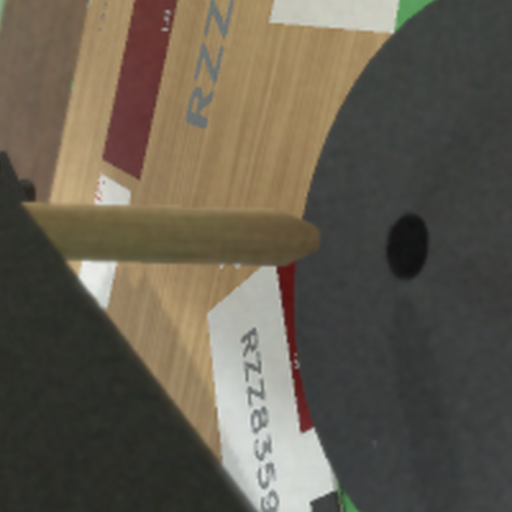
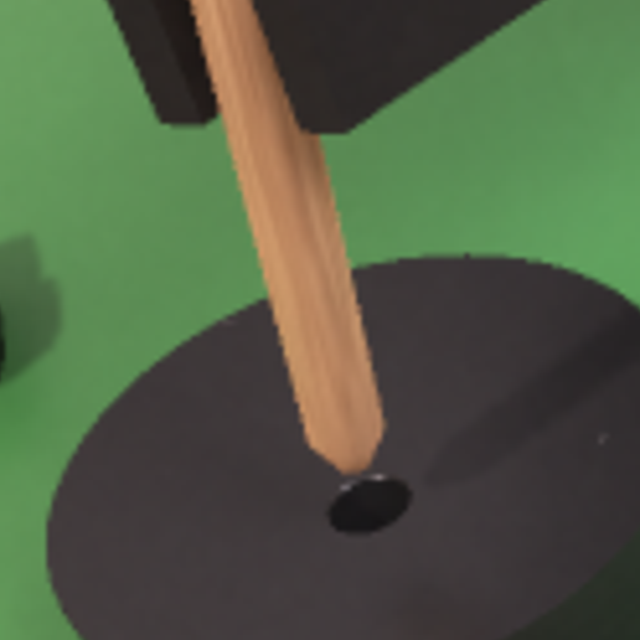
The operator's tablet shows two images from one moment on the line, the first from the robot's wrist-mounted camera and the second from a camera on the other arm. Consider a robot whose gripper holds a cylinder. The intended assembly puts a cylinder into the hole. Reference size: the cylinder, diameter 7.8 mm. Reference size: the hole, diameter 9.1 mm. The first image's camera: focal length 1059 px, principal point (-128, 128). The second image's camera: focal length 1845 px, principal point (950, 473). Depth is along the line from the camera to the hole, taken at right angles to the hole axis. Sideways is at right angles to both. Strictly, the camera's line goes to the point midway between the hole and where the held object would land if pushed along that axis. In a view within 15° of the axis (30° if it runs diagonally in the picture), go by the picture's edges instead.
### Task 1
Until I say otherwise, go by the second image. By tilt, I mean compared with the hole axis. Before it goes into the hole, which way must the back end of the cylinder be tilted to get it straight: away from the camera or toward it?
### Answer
The back end must be tilted 5.4° away from the camera.
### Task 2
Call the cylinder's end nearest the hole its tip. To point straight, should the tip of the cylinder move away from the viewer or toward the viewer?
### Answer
toward
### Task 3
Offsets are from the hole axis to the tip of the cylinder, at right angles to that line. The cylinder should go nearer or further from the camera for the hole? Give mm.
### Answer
Further, 5 mm.
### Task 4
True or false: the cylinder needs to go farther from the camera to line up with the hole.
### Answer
True
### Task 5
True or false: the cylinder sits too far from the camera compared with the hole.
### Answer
False
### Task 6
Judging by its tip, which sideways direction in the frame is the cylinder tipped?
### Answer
Left
